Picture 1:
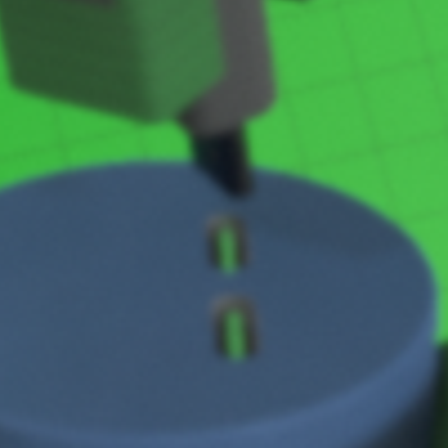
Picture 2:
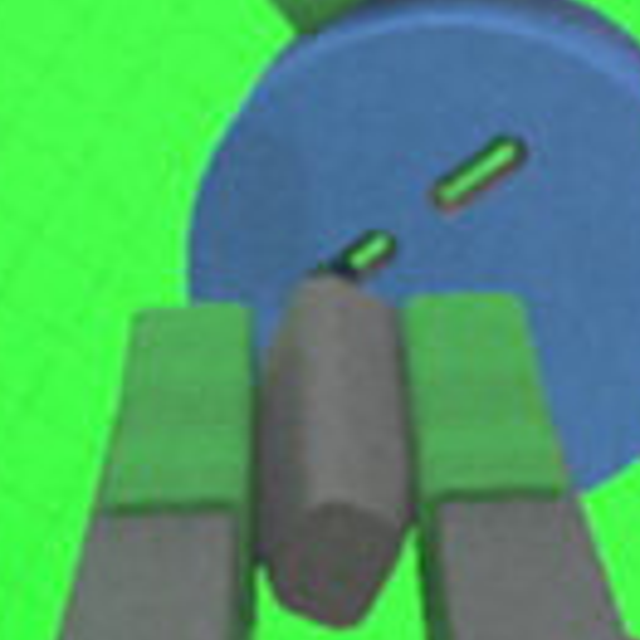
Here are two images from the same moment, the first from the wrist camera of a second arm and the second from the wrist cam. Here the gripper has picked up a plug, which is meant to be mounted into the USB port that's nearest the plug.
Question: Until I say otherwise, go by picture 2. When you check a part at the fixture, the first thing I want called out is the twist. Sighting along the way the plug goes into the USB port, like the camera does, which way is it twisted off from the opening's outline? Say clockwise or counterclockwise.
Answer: counterclockwise
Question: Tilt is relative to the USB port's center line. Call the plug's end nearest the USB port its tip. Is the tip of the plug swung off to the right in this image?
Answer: No.
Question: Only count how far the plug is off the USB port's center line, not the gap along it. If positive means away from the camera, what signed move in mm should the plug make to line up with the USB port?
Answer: -1.5 mm
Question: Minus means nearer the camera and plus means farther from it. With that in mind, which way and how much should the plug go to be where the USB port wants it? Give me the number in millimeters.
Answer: -1.5 mm
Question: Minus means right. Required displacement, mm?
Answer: -0.7 mm
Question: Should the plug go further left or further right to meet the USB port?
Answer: right
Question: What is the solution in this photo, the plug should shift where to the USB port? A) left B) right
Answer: B
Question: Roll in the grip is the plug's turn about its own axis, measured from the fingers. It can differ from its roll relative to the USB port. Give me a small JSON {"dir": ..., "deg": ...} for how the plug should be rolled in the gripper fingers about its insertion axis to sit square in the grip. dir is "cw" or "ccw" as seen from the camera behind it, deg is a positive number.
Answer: {"dir": "ccw", "deg": 28}
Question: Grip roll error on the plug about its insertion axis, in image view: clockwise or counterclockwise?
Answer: clockwise
